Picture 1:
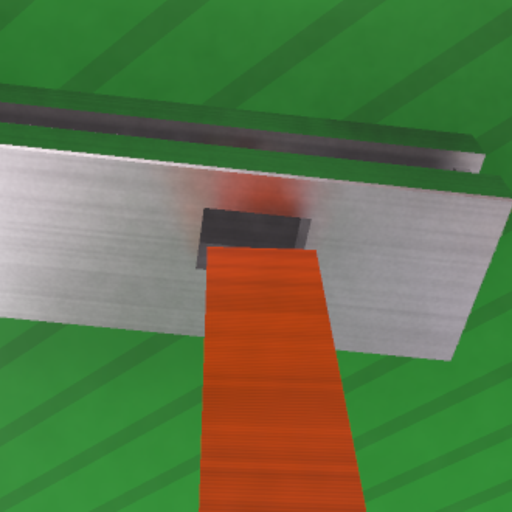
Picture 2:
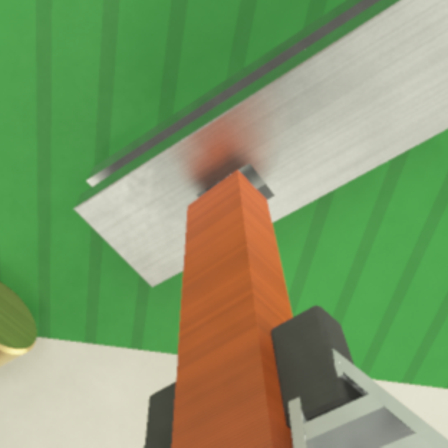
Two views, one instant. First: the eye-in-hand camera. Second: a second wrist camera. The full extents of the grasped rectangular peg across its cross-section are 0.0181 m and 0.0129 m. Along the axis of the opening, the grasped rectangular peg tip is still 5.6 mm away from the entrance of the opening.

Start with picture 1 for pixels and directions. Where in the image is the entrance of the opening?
[252, 244]

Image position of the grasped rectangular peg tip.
[259, 278]

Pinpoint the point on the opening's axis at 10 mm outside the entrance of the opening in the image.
[254, 282]

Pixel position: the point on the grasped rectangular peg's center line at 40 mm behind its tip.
[275, 498]

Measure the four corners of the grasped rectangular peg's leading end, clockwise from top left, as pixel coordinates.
[207, 246], [316, 249], [309, 308], [205, 305]

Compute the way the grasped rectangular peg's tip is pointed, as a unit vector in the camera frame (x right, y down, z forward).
[0.03, -0.48, 0.88]

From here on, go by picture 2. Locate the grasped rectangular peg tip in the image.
[227, 203]

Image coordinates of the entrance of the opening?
[235, 195]

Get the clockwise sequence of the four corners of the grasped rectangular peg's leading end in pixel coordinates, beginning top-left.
[187, 206], [237, 169], [267, 200], [217, 234]

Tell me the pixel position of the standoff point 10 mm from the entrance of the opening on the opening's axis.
[237, 217]

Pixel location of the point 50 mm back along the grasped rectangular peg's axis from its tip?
[240, 382]

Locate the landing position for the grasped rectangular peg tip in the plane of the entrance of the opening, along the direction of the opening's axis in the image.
[226, 191]

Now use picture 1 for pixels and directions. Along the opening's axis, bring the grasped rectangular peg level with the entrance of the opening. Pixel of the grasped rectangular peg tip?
[257, 257]

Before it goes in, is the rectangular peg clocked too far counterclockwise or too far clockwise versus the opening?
counterclockwise

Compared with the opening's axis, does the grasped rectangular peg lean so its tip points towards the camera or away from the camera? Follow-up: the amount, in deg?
0.0°

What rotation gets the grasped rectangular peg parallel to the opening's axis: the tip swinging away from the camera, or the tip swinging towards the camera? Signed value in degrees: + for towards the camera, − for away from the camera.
0.0

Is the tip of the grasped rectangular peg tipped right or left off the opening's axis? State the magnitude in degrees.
right, 0.3°

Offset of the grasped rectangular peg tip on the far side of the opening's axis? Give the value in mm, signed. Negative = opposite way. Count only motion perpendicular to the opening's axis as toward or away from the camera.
3

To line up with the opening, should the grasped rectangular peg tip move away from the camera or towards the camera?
towards

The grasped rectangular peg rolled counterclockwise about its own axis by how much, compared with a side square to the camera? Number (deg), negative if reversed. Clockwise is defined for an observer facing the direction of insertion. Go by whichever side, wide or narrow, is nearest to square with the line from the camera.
-6.4

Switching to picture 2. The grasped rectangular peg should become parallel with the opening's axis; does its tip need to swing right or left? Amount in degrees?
right, 0.2°

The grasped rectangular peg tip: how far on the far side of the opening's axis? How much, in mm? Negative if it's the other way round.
-2

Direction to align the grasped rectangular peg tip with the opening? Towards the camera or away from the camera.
away

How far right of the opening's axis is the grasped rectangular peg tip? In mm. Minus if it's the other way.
-3

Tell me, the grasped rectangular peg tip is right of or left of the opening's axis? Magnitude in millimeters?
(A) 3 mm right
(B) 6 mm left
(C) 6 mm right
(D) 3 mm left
D
